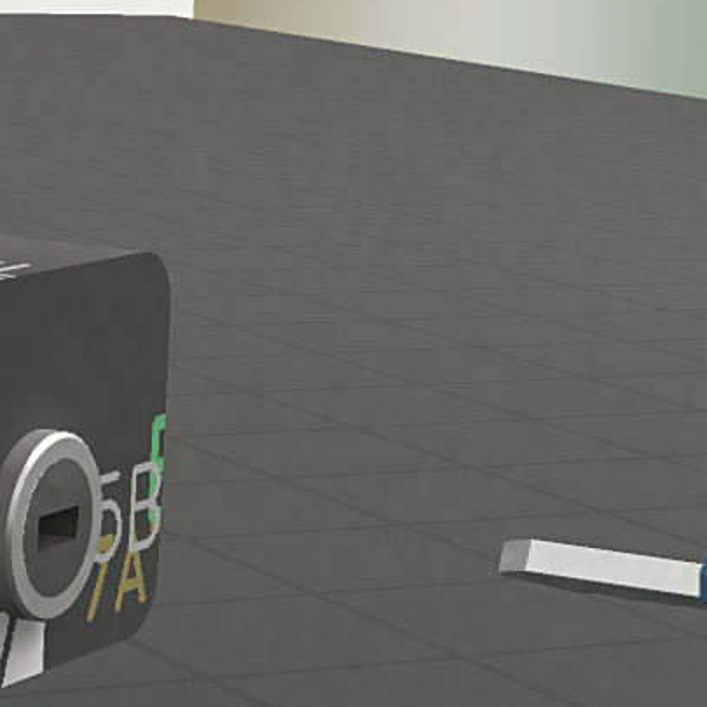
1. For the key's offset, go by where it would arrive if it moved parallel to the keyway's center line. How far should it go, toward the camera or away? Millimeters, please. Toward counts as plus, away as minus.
-1.9 mm

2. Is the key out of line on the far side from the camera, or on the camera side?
On the camera side, 1.9 mm.

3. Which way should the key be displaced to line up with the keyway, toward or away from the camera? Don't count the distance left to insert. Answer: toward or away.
away

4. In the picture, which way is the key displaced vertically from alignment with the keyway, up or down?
Up

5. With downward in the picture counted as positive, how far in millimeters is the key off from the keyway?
-3.2 mm

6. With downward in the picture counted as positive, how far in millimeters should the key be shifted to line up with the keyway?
+3.2 mm

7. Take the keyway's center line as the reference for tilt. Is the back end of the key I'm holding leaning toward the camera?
No.
